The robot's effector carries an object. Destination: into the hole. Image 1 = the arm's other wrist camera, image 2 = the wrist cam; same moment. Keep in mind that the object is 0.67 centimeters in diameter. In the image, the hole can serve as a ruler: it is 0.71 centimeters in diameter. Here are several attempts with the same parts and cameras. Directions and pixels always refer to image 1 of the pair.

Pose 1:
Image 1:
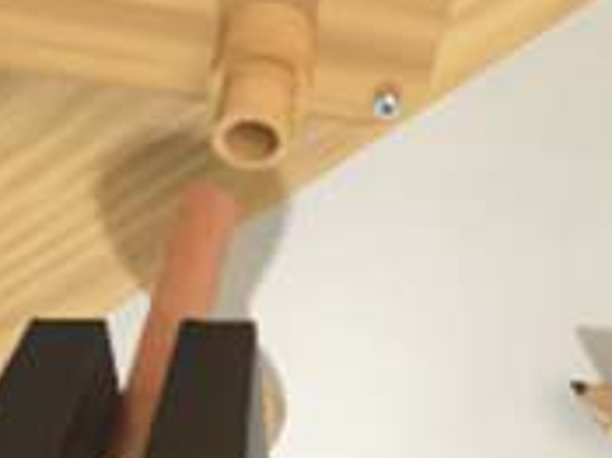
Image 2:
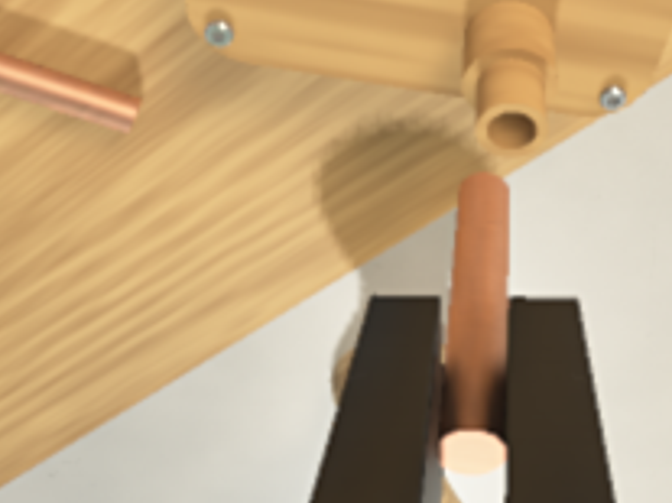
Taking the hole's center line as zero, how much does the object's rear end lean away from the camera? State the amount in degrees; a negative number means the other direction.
-4
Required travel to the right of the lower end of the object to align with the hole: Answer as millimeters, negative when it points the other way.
3.6

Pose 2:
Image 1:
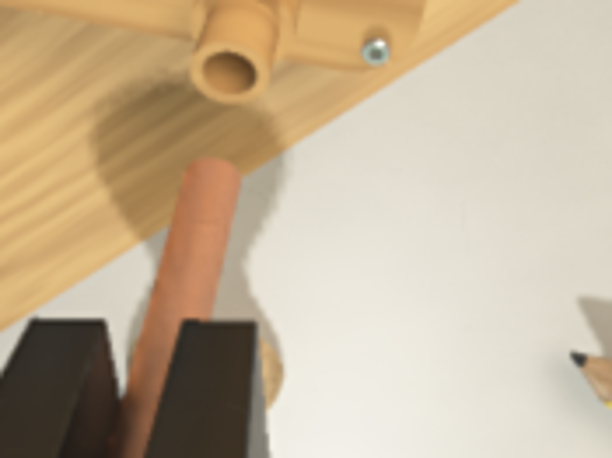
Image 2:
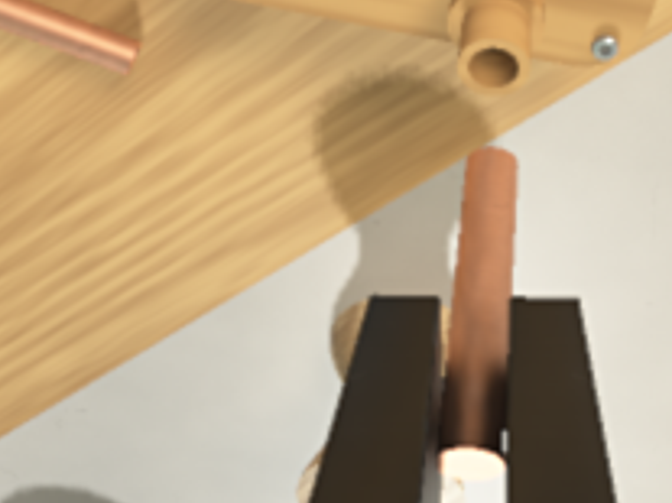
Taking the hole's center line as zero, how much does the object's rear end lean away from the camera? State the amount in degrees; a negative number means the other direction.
7
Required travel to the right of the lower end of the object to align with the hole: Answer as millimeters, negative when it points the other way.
-1.4

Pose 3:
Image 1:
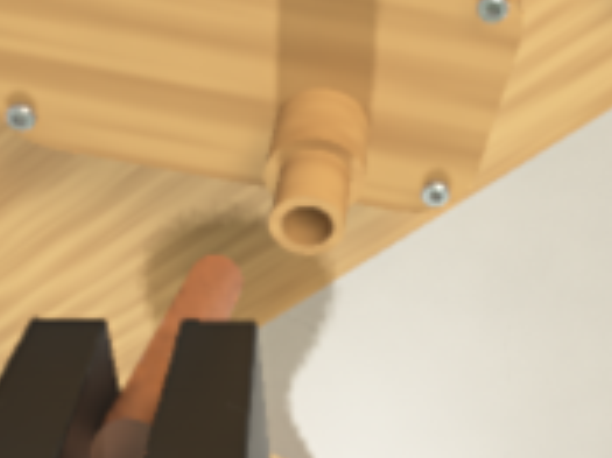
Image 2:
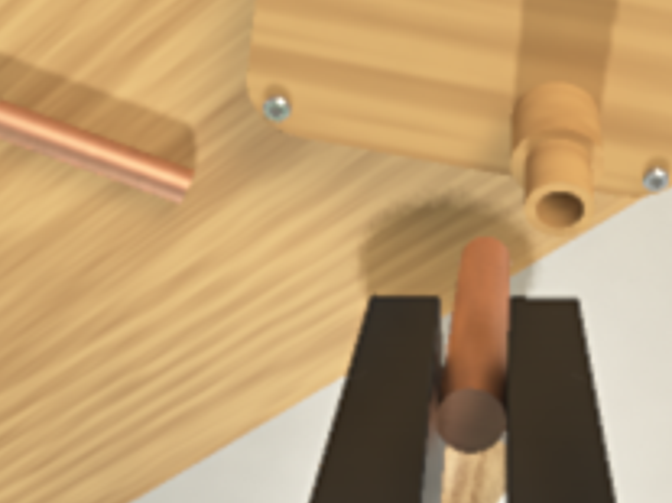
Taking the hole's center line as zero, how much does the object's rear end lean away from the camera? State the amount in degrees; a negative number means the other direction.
-21
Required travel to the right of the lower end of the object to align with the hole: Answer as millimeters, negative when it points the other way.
10.0

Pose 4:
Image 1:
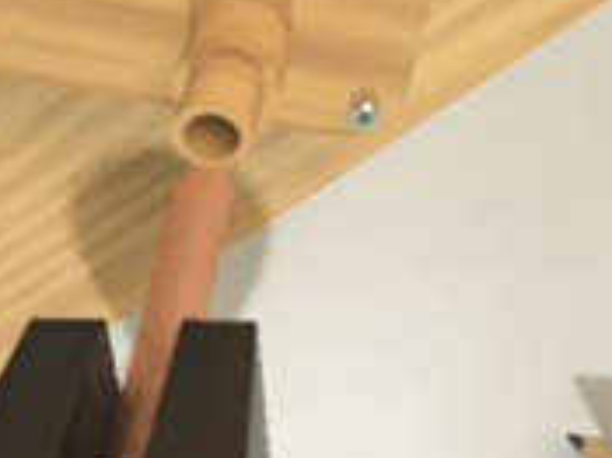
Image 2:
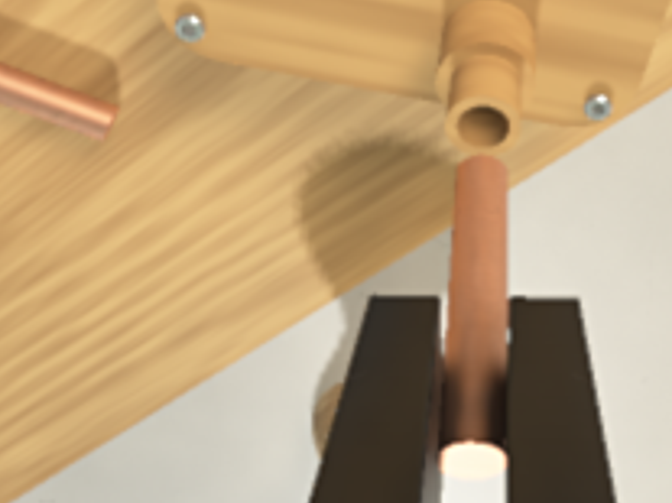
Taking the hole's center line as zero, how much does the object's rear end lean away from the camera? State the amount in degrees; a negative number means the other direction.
7
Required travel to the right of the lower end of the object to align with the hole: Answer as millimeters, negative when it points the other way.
-0.8
